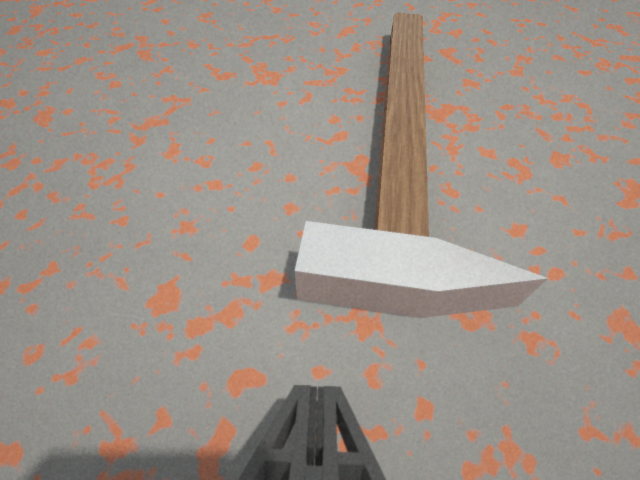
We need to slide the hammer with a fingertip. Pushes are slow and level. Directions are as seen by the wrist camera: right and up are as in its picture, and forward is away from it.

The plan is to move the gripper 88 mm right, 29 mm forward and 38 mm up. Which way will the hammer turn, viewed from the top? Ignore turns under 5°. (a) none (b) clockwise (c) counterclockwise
c

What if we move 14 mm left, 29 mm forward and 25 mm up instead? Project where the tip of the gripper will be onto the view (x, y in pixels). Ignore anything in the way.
(278, 291)

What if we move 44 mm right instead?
(472, 394)

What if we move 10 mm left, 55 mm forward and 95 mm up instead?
(295, 121)
